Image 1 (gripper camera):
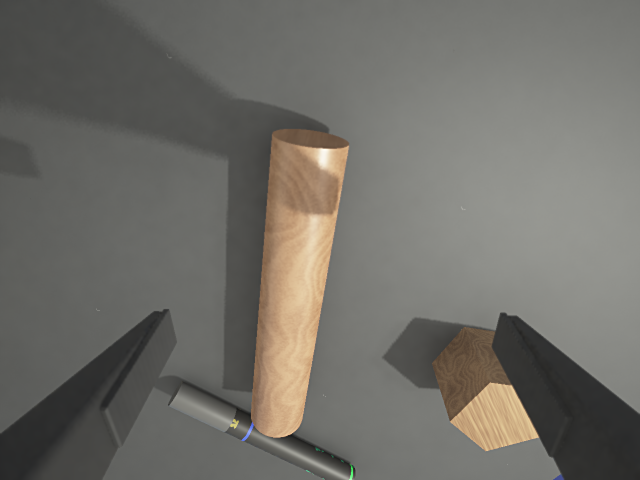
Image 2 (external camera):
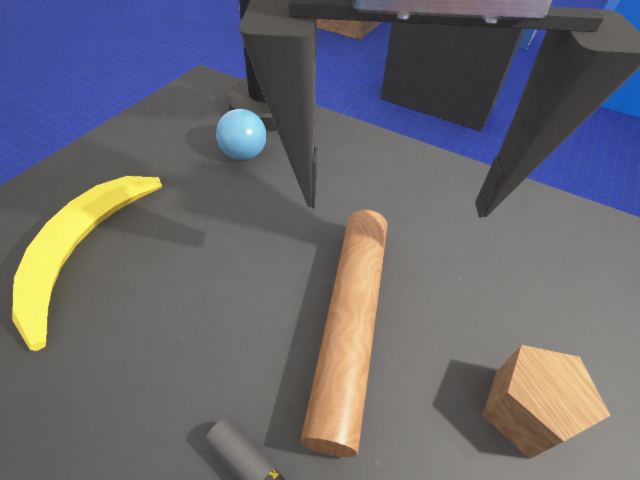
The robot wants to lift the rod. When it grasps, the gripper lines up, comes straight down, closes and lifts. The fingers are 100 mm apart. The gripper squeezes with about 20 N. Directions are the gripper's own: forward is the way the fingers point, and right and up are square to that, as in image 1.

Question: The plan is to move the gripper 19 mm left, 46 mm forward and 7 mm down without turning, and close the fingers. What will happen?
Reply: The fingers miss it, and close on air.
